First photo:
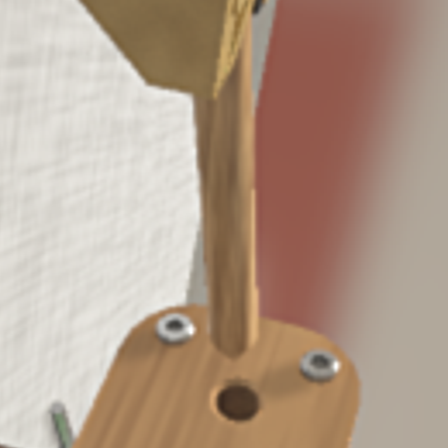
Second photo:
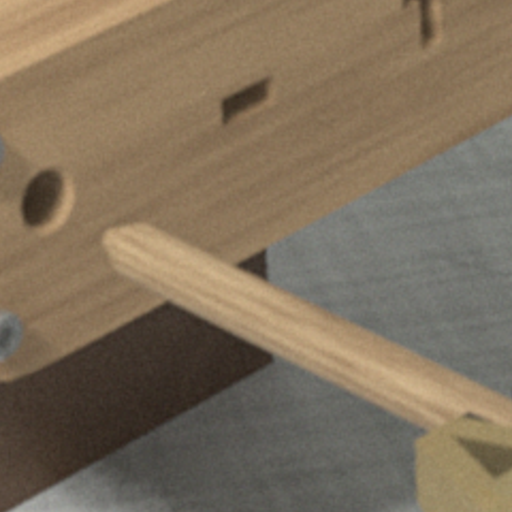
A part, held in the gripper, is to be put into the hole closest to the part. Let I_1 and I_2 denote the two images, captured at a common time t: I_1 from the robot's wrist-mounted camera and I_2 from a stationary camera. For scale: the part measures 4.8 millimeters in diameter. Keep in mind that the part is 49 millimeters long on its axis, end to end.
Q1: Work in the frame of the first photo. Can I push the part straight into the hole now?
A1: No. Tilt the part's tail end 4.4° right, pivoting on its leading end. Move the part 0.9 mm right. Then push it straight in.
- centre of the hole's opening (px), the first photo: (238, 400)
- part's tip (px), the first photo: (233, 353)
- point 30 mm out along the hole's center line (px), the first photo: (255, 195)
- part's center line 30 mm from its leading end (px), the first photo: (223, 121)
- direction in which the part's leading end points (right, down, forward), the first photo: [0.08, 0.58, 0.81]
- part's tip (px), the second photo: (110, 238)
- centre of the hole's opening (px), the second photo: (47, 200)
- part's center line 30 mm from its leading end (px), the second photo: (396, 379)
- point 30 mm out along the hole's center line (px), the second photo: (314, 314)
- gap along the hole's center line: 7.6 mm
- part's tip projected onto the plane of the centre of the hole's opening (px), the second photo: (46, 211)
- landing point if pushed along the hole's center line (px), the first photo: (230, 396)
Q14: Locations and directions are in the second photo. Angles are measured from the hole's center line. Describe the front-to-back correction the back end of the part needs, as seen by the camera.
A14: Leaning toward the camera
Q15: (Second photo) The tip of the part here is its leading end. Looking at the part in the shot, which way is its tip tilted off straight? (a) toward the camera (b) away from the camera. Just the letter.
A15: a
